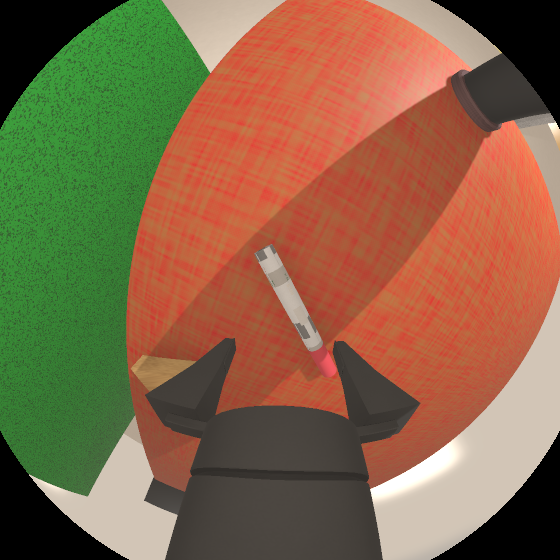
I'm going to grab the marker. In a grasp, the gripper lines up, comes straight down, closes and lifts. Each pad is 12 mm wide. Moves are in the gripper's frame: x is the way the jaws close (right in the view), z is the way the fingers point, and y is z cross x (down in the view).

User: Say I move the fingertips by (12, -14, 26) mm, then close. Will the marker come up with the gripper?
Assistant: Yes.
